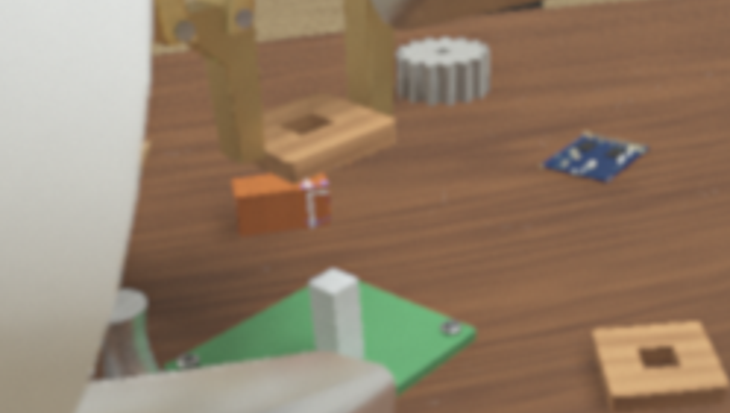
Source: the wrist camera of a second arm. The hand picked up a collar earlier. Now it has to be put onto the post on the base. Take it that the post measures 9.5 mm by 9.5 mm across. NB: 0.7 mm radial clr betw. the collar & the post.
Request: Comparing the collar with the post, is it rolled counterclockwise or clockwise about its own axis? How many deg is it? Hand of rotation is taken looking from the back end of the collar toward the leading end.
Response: clockwise, 8 deg
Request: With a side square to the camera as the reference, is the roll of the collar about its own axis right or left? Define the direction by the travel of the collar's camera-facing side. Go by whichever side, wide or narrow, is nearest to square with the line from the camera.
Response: right
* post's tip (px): (333, 281)
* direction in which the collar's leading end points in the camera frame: [0.08, 0.92, 0.38]
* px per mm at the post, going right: 3.7
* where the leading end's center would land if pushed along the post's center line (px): (323, 283)
